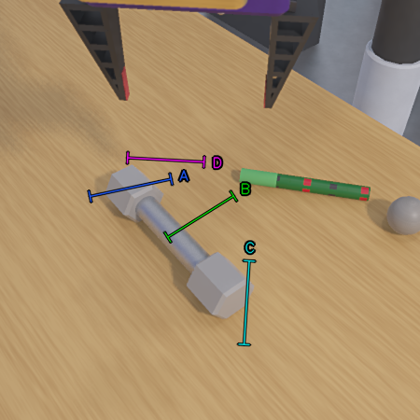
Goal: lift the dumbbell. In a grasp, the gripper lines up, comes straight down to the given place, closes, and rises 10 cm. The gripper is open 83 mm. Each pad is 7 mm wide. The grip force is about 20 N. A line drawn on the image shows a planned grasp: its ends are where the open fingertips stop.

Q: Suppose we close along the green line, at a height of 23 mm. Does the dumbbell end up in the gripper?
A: No
